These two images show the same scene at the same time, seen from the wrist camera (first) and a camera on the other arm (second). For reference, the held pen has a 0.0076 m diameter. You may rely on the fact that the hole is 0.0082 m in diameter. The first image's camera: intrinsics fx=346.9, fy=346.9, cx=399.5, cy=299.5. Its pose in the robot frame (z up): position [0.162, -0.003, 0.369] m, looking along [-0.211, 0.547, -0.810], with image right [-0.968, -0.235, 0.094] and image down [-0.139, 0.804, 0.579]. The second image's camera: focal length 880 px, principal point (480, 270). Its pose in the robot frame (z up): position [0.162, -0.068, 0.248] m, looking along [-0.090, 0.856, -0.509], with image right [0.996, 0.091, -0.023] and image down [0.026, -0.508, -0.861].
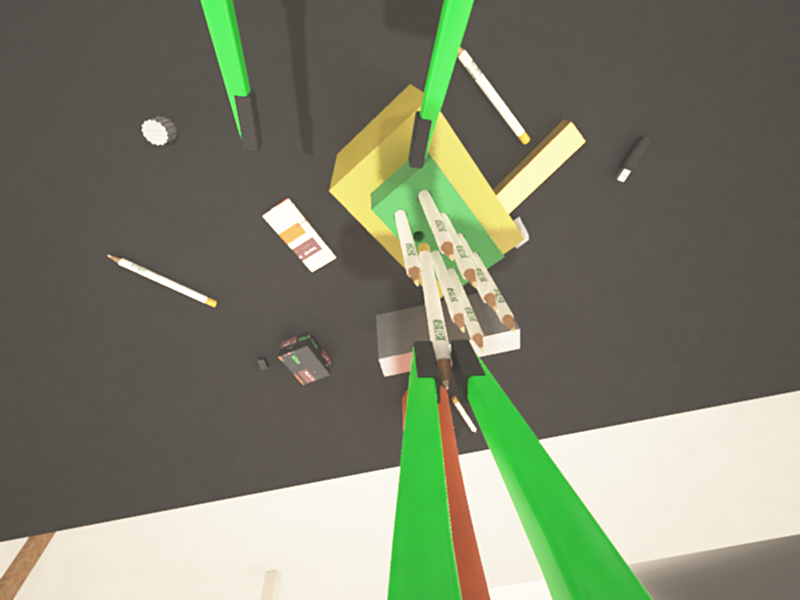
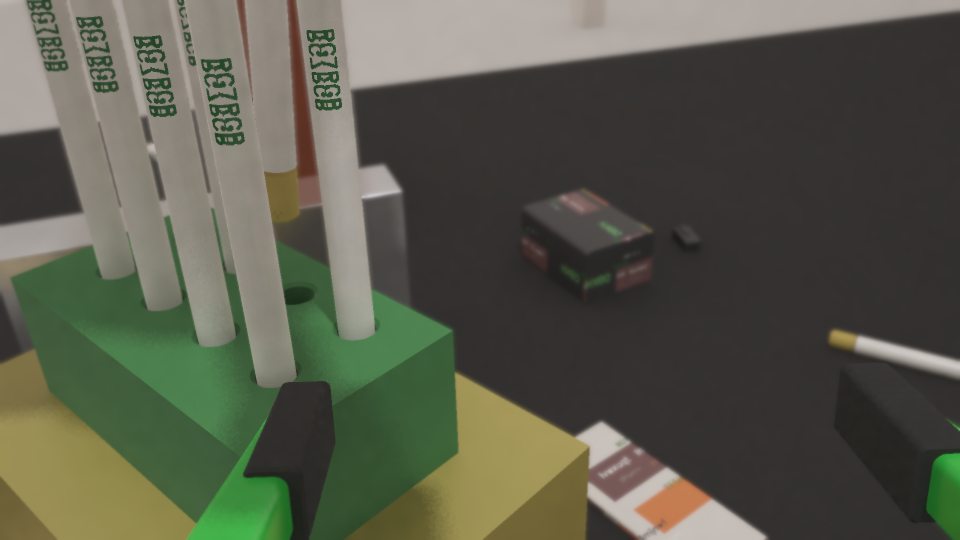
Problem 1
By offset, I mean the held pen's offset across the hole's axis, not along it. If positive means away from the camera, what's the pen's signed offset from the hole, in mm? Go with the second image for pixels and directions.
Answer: -1 mm

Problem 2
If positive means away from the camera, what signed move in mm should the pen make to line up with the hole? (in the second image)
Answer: +1 mm

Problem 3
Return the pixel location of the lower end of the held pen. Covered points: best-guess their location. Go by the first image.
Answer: (423, 247)

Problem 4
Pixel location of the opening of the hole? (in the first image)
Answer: (418, 236)

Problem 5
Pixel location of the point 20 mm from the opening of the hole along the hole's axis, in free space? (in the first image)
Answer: (423, 249)

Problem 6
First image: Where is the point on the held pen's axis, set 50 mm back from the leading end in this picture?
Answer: (430, 289)

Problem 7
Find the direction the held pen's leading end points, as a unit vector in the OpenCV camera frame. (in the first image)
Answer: [-0.02, -0.58, 0.81]

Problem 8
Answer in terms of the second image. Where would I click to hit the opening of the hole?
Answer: (295, 292)

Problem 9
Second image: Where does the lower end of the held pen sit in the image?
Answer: (281, 217)

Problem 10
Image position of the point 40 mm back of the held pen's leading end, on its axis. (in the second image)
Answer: (267, 24)

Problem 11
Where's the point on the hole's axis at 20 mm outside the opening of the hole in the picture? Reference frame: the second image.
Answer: (283, 212)

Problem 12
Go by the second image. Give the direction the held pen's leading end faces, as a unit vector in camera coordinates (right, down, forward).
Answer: [-0.05, 0.87, 0.50]

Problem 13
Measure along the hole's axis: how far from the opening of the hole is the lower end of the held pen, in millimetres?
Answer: 20 mm

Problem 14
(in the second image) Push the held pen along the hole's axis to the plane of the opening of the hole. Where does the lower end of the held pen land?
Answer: (293, 296)

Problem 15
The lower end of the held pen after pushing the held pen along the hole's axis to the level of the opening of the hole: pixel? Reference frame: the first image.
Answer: (419, 234)

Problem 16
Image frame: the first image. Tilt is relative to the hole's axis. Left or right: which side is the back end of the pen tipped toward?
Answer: Left

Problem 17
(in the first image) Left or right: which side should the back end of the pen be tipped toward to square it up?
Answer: Right
